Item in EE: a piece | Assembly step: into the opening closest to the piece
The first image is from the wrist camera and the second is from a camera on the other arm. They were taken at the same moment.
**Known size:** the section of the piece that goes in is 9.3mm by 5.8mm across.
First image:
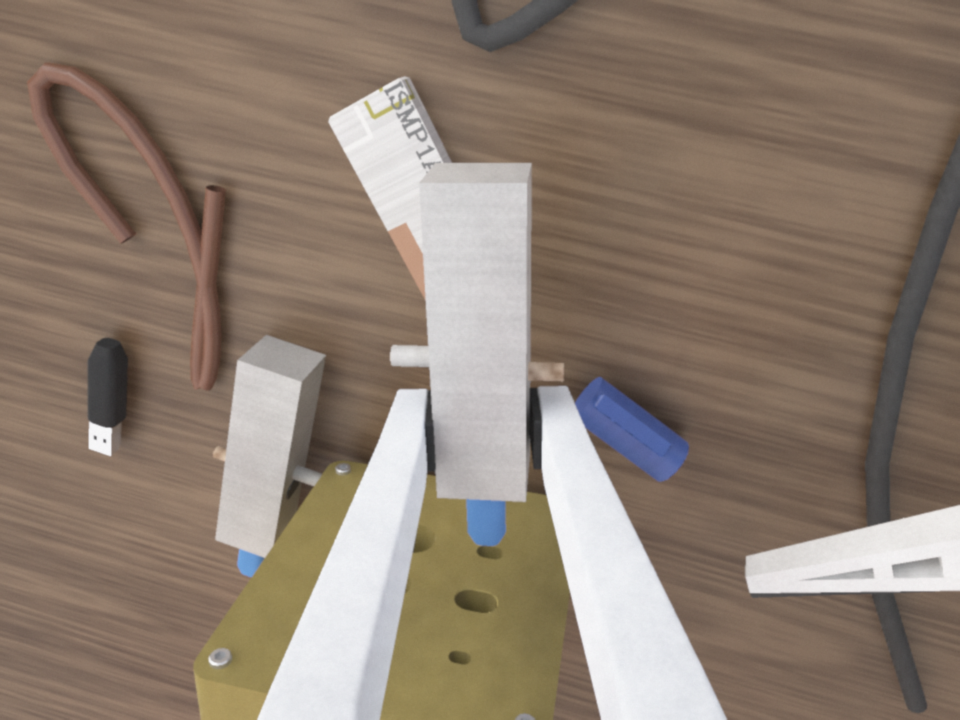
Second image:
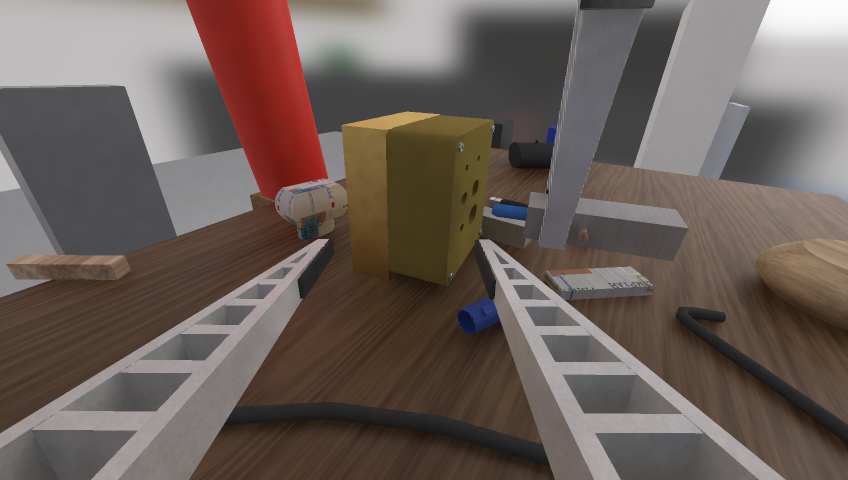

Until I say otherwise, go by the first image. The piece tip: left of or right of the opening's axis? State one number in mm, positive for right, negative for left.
1.4
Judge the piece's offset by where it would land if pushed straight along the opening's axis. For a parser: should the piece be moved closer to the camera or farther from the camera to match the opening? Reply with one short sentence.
It should be moved closer to the camera.
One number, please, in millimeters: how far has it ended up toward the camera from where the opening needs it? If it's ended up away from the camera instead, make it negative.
-2.4 mm
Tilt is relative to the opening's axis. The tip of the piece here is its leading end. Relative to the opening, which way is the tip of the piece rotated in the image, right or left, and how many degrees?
Right, 5 degrees
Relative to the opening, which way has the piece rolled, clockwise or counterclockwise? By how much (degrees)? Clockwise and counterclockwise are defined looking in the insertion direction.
Counterclockwise, 5 degrees
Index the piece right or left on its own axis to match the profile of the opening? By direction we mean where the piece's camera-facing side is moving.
Left
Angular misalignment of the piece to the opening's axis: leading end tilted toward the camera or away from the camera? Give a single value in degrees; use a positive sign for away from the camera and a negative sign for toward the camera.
0
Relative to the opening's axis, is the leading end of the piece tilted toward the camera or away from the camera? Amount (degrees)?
0 degrees
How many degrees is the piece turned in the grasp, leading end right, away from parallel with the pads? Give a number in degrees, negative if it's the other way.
0
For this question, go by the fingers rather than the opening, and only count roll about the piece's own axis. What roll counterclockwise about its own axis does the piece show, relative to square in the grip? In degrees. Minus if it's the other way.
-7
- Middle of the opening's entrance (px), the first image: (476, 600)
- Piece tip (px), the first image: (486, 540)
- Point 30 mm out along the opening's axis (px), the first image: (484, 503)
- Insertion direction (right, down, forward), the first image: [-0.06, 0.89, 0.44]
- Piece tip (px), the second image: (492, 209)
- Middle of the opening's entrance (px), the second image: (464, 199)
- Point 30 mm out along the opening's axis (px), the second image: (516, 208)
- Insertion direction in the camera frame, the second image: [-0.92, -0.21, 0.34]
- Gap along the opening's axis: 17.2 mm
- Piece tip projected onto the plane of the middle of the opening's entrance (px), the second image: (463, 204)
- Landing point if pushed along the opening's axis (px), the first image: (482, 594)
